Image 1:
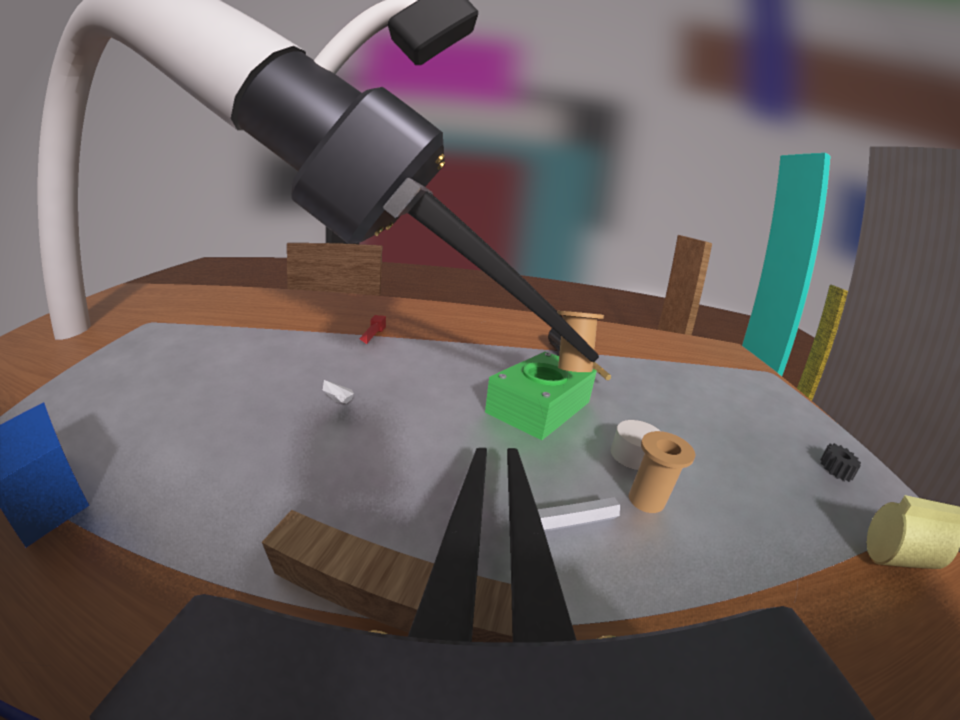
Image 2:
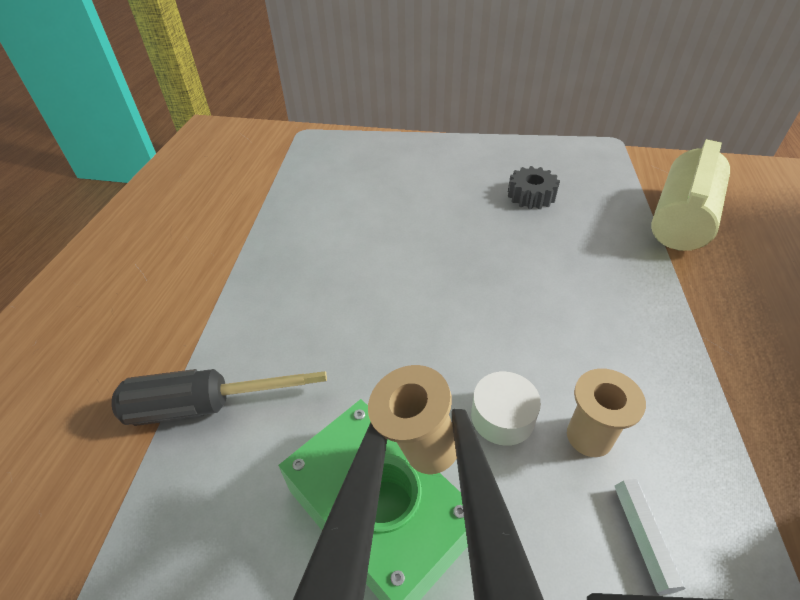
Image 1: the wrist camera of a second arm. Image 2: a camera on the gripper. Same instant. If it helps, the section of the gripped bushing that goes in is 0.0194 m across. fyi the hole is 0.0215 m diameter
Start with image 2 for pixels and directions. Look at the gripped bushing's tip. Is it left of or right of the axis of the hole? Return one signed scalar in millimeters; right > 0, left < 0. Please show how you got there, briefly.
Leading end at [432, 447], hole at [381, 489]
Gap along the axis ≈ 10.4 mm
Pushed straight in, it lands at [431, 461]
Its miss has a component of 51.1 px right
Scale that way ≈ 2.79 px/mm
Offset = 51.1 / 2.79 = 18.3 mm
Answer: 18.3
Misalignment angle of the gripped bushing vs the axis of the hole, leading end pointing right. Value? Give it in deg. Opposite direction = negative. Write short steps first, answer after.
Leading end at [432, 447]
30 mm back along its center line: [409, 403]
If it were straight, that would be at [434, 401]
The difference has a component of 24.8 px left
At about 3.25 px/mm, that's 24.8 / 3.25 = 7.6 mm
Its upper end leans asin(7.6 / 30) = 15° that way, so its leading end points right
Answer: 15
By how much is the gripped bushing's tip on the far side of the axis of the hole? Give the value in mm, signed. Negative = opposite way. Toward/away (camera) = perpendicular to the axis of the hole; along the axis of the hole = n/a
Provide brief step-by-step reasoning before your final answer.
Image 2: leading end at [432, 447], hole at [381, 489]
Image 1: leading end at [575, 368], hole at [546, 371]
Let g be the gap along the axis, d the offset away from image 2's camera, and s the offset to the right in image 2
s ≈ 18.3 mm
In image 2 it looks 11.1 mm out along the axis: 0.39 g + 0.91 d - 0.11 s = 11.1
In image 1 it looks 4.3 mm out along the axis: 0.92 g + 0.14 d - 0.37 s = 4.3
Solving: g = 10.5 mm, d = 9.9 mm
Answer: 9.9
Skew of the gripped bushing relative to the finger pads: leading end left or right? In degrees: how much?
right, 15°
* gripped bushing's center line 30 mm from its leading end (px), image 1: [580, 315]
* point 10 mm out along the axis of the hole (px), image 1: [548, 356]
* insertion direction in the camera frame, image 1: [-0.10, 0.91, 0.40]
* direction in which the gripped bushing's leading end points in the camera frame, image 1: [-0.07, 0.98, 0.16]
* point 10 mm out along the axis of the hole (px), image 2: [380, 477]
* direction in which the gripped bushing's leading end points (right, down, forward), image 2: [0.28, 0.66, 0.70]
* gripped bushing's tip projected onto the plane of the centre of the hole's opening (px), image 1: [571, 385]
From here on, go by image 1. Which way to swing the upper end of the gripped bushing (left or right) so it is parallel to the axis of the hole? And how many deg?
right, 5°
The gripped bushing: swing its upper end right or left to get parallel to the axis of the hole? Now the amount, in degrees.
right, 5°
